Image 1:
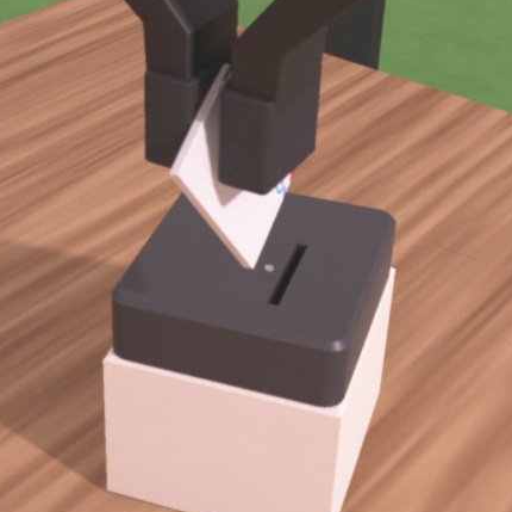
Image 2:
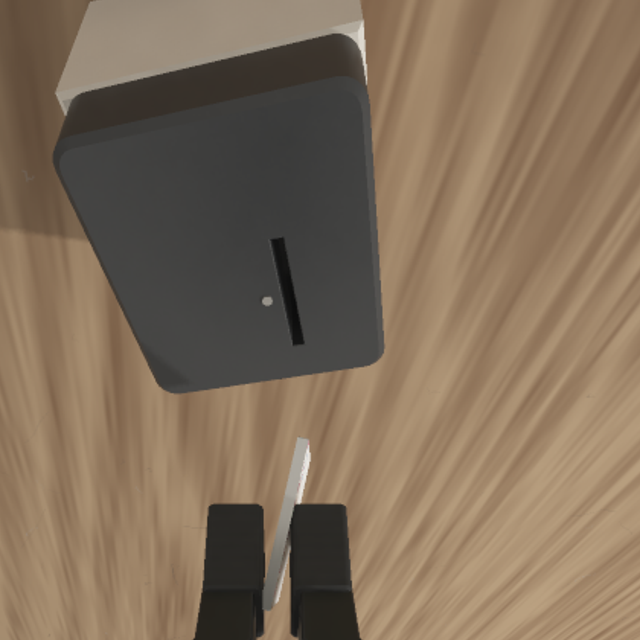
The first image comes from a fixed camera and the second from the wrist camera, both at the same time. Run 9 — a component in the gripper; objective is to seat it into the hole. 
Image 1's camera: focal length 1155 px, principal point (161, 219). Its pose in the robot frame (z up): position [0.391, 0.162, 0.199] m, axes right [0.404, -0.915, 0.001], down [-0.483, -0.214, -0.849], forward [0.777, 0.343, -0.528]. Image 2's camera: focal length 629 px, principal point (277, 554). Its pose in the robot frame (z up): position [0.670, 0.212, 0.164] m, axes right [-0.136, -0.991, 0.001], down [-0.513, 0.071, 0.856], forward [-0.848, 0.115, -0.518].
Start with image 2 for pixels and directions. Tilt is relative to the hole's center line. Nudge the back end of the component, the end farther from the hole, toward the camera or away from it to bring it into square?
Toward the camera

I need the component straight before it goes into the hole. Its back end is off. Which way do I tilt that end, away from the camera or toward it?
Toward the camera.

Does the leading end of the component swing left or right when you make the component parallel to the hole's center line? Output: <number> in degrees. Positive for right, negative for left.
-14.1

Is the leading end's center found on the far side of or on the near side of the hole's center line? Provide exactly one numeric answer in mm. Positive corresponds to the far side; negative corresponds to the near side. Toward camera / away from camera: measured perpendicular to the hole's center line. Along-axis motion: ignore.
17

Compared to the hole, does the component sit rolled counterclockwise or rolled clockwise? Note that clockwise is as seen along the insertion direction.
Clockwise

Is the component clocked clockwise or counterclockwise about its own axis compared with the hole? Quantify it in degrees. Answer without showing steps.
Clockwise, 11.0 deg

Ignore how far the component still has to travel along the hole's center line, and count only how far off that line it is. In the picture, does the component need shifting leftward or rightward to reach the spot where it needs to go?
It needs shifting leftward.

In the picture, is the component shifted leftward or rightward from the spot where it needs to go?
It's shifted rightward.

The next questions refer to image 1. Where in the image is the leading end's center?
(271, 215)

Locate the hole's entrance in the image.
(287, 272)

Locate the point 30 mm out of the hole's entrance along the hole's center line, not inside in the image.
(296, 151)

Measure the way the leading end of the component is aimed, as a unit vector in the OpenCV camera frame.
[0.46, 0.53, 0.71]

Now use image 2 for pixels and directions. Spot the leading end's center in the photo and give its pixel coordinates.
(304, 448)

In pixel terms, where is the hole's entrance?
(288, 296)

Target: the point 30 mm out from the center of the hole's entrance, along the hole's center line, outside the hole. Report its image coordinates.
(290, 408)

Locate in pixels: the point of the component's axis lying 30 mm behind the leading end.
(271, 595)

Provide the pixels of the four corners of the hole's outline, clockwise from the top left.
(269, 240), (283, 237), (304, 344), (292, 346)

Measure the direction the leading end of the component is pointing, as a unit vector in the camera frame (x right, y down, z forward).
[0.22, -0.98, -0.01]

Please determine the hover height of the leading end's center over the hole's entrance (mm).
24 mm

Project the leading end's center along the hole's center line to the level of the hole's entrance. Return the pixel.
(302, 363)

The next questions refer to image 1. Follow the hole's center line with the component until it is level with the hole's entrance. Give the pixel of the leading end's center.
(265, 317)

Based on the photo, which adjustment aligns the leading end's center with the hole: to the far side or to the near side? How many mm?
Far side, 17 mm
